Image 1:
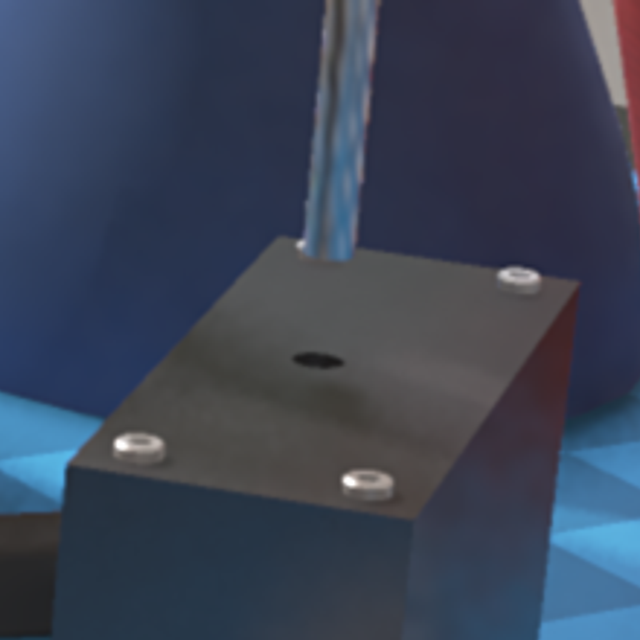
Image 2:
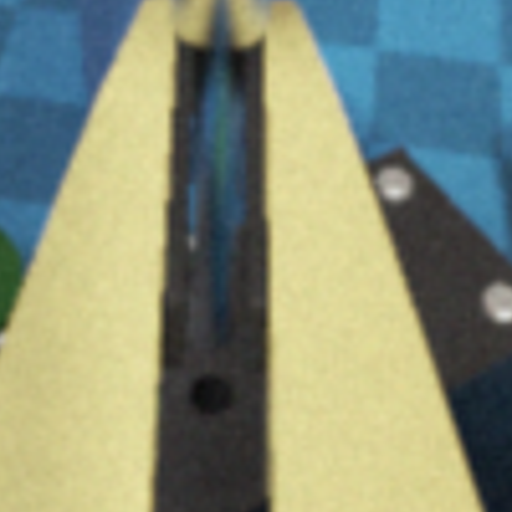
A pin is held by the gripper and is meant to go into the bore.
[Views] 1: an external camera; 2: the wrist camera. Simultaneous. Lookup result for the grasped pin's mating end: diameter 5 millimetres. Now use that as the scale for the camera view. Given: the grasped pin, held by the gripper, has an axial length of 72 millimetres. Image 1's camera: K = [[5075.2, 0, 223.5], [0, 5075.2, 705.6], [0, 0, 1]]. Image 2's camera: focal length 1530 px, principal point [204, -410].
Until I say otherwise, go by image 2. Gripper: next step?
It's lined up and straight, so push it straight in.
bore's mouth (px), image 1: [318, 360]
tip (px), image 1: [328, 253]
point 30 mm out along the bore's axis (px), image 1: [346, 60]
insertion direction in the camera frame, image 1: [-0.08, 0.93, 0.36]
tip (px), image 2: [212, 329]
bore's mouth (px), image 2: [210, 394]
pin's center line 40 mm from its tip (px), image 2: [219, 58]
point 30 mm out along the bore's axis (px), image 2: [215, 207]
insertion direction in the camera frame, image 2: [-0.02, 0.90, 0.44]
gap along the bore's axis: 10.9 mm
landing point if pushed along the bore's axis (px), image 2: [210, 394]
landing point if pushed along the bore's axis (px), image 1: [318, 360]
